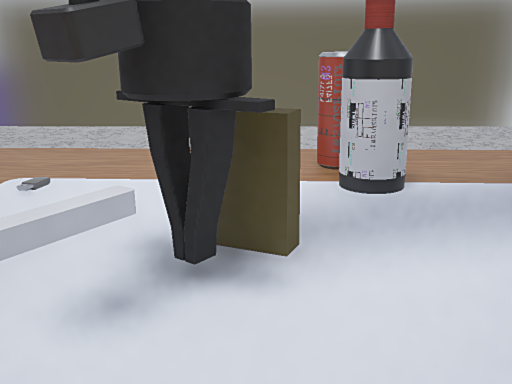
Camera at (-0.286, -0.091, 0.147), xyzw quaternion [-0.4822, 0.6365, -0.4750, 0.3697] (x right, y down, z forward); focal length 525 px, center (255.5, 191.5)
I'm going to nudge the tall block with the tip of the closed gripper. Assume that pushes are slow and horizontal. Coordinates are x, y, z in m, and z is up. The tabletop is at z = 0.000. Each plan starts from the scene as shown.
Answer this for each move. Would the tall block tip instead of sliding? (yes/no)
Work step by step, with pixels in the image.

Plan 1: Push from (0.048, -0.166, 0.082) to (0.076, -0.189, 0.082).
Center of mass: (254, 179)
Path: (234, 144) to (257, 135)
The push is 0.082 m up, and the edge of the base is 0.013 m past the center of mass.
Tipping takes table friction over about 0.2, and most tables have more.
Answer: yes

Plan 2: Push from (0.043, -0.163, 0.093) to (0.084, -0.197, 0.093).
Center of mass: (254, 179)
Path: (231, 129) to (264, 118)
The push is 0.093 m up, and the edge of the base is 0.013 m past the center of mass.
Tipping takes table friction over about 0.1, and most tables have more.
Answer: yes
